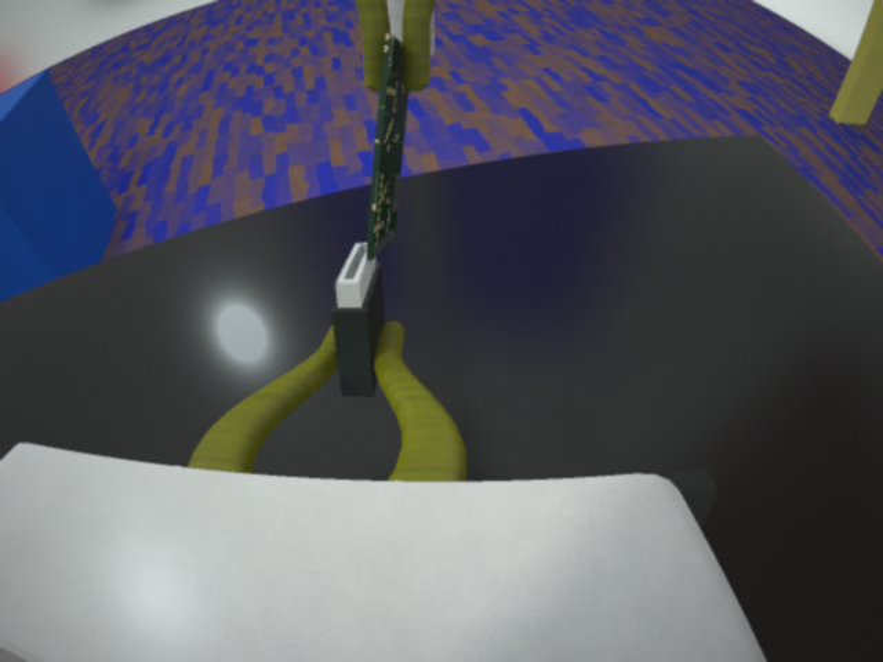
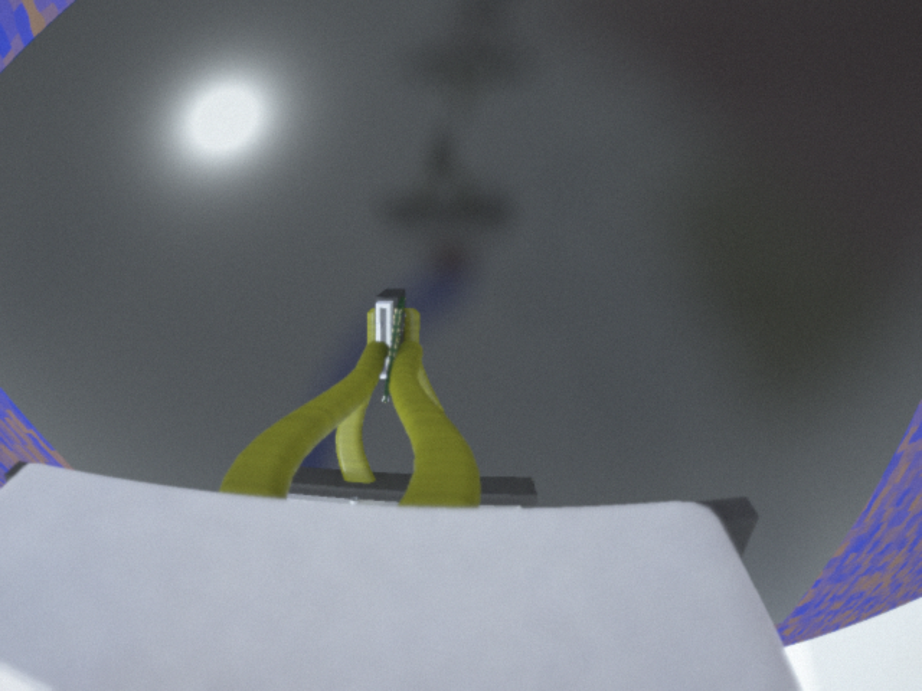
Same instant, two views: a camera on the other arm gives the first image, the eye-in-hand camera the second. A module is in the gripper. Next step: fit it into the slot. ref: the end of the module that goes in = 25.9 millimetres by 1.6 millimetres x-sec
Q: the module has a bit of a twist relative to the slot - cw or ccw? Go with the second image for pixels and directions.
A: cw
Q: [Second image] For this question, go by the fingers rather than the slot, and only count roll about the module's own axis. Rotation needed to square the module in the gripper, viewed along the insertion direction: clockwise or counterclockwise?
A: Counterclockwise
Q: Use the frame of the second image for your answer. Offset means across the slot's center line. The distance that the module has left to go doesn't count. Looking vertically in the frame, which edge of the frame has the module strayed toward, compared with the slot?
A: The top edge
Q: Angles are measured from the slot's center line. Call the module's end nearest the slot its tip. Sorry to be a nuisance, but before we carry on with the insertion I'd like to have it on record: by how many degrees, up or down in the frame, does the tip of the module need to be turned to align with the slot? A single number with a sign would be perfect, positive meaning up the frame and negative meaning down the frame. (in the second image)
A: +4°
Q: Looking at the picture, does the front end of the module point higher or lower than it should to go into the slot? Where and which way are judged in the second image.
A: lower
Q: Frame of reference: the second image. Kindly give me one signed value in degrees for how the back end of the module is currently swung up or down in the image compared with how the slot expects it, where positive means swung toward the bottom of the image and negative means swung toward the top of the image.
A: -4°
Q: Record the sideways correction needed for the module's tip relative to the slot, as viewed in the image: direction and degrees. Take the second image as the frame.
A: Right, 6°
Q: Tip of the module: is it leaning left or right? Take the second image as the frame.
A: Left.
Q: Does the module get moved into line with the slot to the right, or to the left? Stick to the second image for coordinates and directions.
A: left
